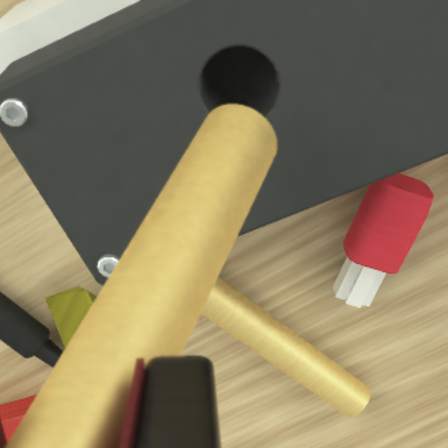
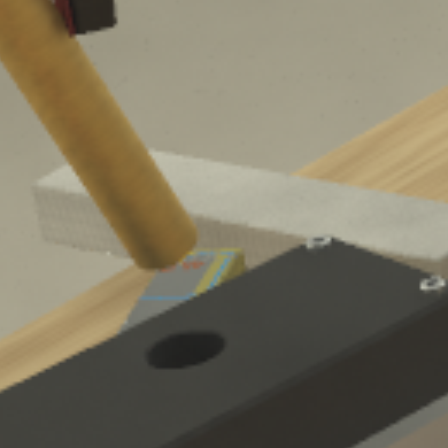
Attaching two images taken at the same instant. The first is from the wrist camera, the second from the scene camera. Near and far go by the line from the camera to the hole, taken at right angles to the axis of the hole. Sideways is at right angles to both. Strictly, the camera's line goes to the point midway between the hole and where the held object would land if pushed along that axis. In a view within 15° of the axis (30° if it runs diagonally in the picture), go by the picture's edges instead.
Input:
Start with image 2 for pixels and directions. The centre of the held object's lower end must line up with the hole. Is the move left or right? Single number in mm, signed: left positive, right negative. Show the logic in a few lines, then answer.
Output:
Tip at (166, 245), hole at (185, 348)
Gap along the axis ≈ 23.3 mm
Pushed straight in, it lands at (187, 351)
Its miss has a component of 1.1 px right
Scale that way ≈ 5.42 px/mm
Offset = 1.1 / 5.42 = 0.2 mm
Answer: 0.2
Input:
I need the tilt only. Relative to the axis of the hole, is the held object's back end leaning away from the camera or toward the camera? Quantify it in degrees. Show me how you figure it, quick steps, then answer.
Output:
If it were straight, the held object would be seen about 66° from end-on
It's seen about 51° from end-on
Its back end leans 66 - 51 = 15° toward the camera, so its tip points away from the camera
Answer: Toward, 15°
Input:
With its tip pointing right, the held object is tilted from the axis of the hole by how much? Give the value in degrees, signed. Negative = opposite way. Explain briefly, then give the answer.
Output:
Tip at (166, 245)
50 mm back along its center line: (49, 65)
If it were straight, that would be at (118, 7)
The difference has a component of 78.6 px left
At about 5.77 px/mm, that's 78.6 / 5.77 = 13.6 mm
Its back end leans asin(13.6 / 50) = 16° that way, so its tip points right
Answer: 16
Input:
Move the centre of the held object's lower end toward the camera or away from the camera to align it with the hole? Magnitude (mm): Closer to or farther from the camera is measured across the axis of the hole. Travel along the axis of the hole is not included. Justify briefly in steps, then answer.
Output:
Image 2: tip at (166, 245), hole at (185, 348)
Image 1: tip at (239, 139), hole at (239, 87)
Let g be the gap along the axis, d the offset away from image 2's camera, and s the offset to the right in image 2
s ≈ 0.2 mm
In image 2 it looks 20.3 mm out along the axis: 0.9 g + 0.44 d = 20.3
In image 1 it looks 8.1 mm out along the axis: 0.29 g - 0.95 d + 0.11 s = 8.1
Solving: g = 23.2 mm, d = -1.4 mm
Answer: Away, 1.4 mm
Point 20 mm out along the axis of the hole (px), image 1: (239, 123)
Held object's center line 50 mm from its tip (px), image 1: (118, 365)
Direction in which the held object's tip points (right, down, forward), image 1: [0.29, -0.72, 0.64]
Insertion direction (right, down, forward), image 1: [-0.02, -0.57, 0.82]
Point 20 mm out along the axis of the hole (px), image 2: (167, 258)
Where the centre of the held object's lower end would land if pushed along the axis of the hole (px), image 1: (239, 95)
